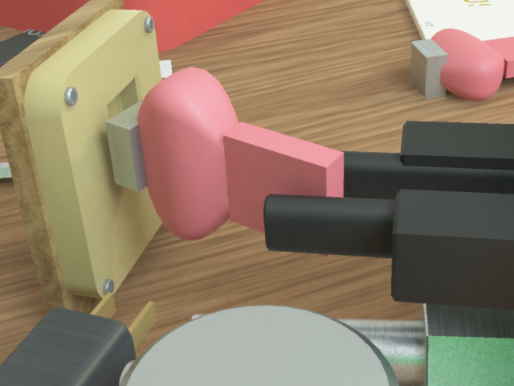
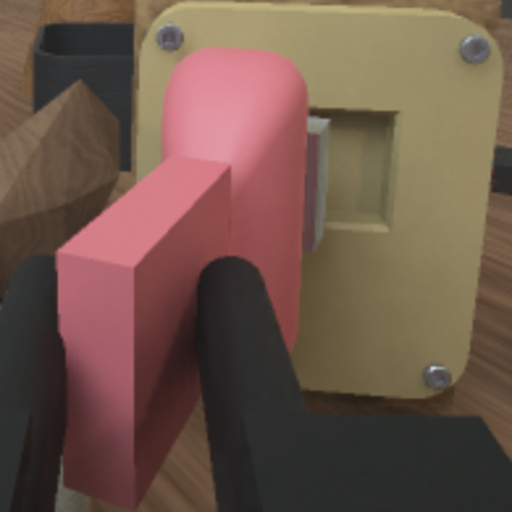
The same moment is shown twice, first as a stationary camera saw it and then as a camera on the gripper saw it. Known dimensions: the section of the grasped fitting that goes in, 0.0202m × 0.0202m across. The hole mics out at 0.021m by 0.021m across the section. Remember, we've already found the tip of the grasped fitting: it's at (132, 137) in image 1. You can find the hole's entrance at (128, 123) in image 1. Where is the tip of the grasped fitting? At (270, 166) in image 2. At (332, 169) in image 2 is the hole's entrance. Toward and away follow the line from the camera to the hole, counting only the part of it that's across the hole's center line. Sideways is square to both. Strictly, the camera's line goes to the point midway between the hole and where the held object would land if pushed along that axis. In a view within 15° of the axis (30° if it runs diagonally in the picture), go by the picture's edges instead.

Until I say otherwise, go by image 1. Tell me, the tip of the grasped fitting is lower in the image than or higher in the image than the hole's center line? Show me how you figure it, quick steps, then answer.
Tip at (132, 137), hole at (128, 123)
Gap along the axis ≈ 6.8 mm
Pushed straight in, it lands at (111, 135)
Its miss has a component of 13.3 px down in the image
Scale that way ≈ 3.35 px/mm
Offset = 13.3 / 3.35 = 4.0 mm
So: Lower

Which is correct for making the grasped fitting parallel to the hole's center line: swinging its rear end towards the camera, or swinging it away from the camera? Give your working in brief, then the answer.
If it were straight, the grasped fitting would be seen about 66° from end-on
It's seen about 51° from end-on
Its rear end leans 66 - 51 = 15° towards the camera, so its tip points away from the camera
So: Away

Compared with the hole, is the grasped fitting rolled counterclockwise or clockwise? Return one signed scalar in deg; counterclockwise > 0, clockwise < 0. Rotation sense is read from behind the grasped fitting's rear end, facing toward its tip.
1

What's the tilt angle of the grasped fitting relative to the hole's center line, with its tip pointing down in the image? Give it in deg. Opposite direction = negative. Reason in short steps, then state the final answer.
Tip at (132, 137)
50 mm back along its center line: (275, 185)
If it were straight, that would be at (299, 151)
The difference has a component of 34.8 px down in the image
At about 3.74 px/mm, that's 34.8 / 3.74 = 9.3 mm
Its rear end leans asin(9.3 / 50) = 11° that way, so its tip points up in the image
So: -11

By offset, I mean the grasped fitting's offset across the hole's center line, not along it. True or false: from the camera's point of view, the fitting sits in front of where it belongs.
True
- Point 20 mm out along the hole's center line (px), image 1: (190, 128)
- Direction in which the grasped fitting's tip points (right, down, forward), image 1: [-0.82, -0.29, 0.50]
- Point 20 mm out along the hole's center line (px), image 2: (351, 210)
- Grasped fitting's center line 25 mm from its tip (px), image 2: (227, 220)
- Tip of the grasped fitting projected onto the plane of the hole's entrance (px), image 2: (267, 154)

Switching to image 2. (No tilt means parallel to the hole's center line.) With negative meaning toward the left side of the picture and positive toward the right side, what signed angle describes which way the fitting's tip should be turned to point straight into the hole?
-18°

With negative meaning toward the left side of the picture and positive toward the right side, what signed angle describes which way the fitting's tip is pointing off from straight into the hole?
+18°
